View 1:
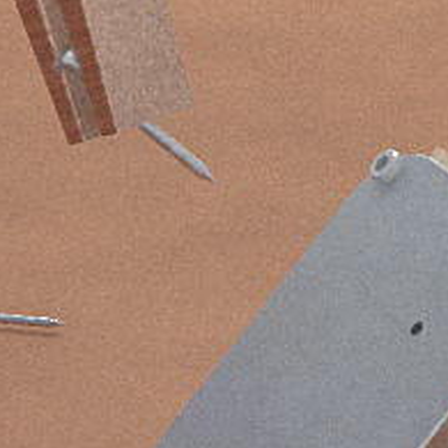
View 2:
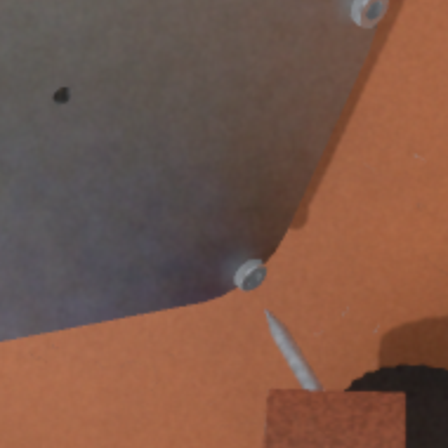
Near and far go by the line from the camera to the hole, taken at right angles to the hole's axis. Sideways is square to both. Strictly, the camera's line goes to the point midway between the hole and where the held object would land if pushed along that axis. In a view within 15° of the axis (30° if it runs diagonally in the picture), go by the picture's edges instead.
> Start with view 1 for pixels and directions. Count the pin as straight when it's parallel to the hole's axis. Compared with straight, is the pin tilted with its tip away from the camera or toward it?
It's tilted with its tip toward the camera.
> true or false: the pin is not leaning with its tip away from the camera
true
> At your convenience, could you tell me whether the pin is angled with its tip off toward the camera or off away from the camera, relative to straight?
Toward
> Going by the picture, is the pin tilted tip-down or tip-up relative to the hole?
tip-down
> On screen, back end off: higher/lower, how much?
Higher, 3.0°
